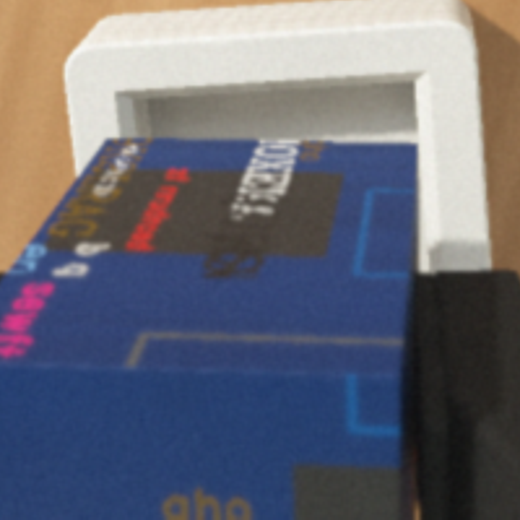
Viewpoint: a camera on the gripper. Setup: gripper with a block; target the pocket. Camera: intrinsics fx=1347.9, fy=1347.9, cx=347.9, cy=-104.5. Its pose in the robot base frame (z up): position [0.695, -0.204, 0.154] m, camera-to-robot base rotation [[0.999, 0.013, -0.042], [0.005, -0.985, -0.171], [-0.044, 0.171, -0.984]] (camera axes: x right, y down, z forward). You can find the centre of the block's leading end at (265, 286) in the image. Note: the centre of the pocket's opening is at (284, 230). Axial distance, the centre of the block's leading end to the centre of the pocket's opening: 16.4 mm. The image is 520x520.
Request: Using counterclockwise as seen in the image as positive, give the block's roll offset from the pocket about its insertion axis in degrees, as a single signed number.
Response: -4.0
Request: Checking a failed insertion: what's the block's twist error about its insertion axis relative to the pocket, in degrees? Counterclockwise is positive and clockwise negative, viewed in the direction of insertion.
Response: -4.0°
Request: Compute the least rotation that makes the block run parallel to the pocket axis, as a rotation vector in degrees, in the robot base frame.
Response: [0, 2, 0]
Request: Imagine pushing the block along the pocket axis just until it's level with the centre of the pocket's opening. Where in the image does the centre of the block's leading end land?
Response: (280, 219)
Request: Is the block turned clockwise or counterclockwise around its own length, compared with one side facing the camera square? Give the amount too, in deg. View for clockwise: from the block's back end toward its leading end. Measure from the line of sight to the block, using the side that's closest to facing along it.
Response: counterclockwise, 17.3 degrees
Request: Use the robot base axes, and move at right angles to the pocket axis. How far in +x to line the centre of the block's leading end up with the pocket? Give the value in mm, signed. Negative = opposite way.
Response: +0.4
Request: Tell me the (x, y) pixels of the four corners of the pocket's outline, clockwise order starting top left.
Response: (129, 103), (415, 85), (435, 353), (159, 368)
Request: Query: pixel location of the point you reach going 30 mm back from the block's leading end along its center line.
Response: (210, 463)
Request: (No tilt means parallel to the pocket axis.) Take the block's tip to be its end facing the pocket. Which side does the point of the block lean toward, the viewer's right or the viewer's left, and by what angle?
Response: The viewer's right, 2.0°
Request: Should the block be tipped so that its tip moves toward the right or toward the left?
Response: Its tip should move toward the left.
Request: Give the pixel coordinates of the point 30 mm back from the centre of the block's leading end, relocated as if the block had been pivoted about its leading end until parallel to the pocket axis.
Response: (224, 463)
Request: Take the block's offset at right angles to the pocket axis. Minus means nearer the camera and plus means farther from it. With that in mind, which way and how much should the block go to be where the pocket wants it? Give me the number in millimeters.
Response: +1.2 mm
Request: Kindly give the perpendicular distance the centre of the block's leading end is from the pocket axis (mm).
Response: 1.3 mm
